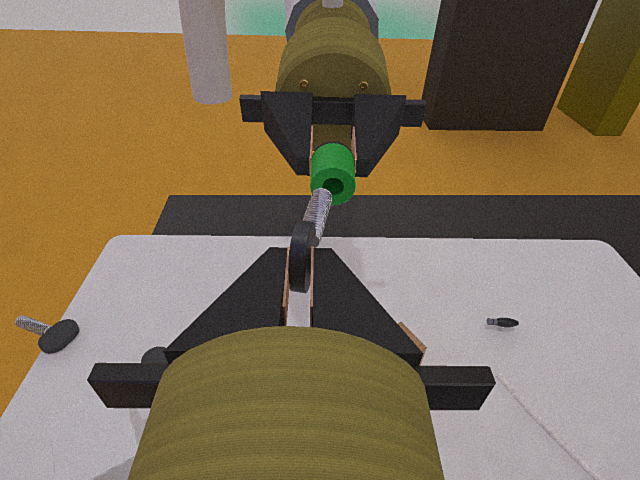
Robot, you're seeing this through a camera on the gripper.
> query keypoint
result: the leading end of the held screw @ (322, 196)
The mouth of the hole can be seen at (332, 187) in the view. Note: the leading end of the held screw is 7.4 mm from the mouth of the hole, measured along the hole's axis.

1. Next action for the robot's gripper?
Tilt the held screw's tail end 9.5 deg to the right, pivoting on its leading end. Move the held screw 5.1 mm to the right. Then push it straight in.
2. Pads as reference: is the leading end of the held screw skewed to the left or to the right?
Right
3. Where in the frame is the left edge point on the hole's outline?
(321, 187)
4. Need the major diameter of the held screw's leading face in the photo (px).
21 px
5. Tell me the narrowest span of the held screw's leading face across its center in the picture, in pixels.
17 px
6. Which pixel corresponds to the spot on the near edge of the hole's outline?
(333, 177)
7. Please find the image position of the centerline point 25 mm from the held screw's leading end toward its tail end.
(311, 230)
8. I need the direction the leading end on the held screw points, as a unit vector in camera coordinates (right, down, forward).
[0.18, -0.65, 0.74]
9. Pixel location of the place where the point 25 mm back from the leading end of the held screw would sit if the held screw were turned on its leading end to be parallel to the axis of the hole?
(321, 231)
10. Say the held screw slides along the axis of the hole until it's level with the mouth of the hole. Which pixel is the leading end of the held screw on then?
(322, 187)
